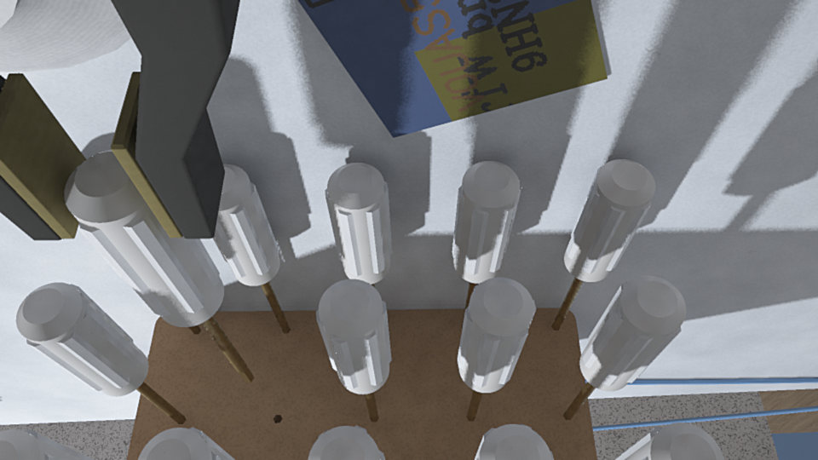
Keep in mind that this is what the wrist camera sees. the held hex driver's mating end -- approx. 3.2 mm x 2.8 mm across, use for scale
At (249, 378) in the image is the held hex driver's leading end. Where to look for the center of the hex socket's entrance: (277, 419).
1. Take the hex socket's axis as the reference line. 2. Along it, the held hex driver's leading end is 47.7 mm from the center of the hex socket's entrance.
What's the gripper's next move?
It's lined up and straight, so push it straight in.
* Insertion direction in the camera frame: [0.01, 0.51, 0.86]
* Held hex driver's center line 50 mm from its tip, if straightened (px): (202, 312)
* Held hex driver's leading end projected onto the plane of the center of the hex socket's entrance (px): (278, 418)
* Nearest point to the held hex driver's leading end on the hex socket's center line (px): (248, 378)
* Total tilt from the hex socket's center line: 0 deg
